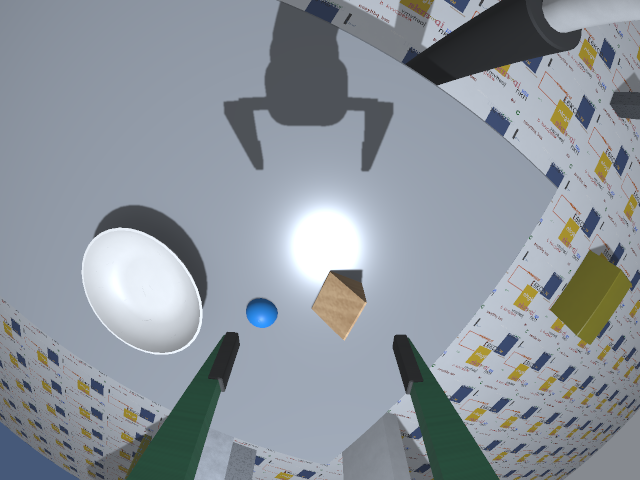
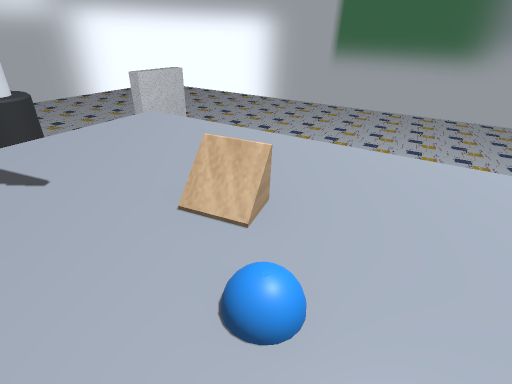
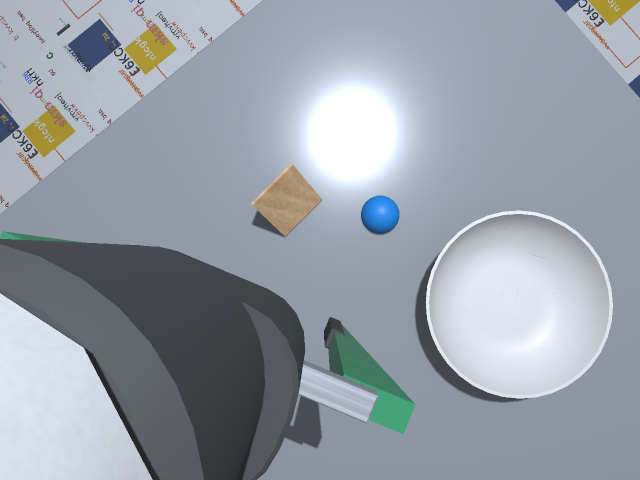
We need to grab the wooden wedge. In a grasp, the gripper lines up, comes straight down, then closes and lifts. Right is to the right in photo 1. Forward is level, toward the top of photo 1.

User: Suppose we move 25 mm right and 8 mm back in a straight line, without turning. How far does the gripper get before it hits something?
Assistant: All the way
